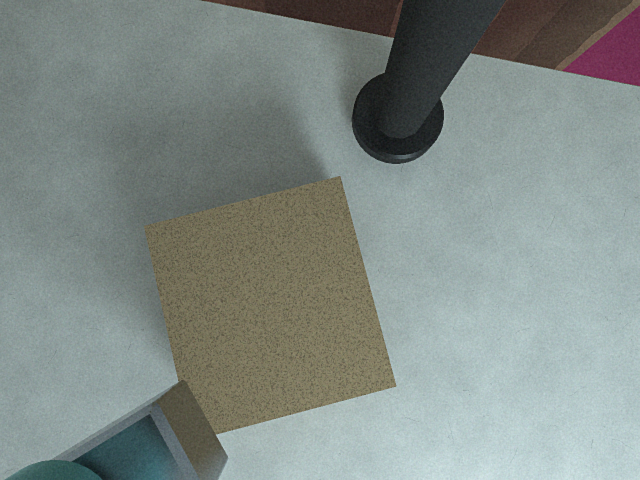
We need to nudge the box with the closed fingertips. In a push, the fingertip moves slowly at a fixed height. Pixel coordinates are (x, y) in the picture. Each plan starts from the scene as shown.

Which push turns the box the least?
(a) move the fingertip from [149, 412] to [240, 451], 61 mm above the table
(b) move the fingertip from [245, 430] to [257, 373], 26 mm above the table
(b)

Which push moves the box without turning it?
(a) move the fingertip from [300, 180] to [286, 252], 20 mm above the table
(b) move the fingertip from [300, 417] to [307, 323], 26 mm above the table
(a)

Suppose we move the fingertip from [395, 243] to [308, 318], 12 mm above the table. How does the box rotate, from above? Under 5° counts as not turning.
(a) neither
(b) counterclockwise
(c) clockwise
c

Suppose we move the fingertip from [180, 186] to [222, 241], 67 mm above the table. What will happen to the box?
It slides along with almost no turn.
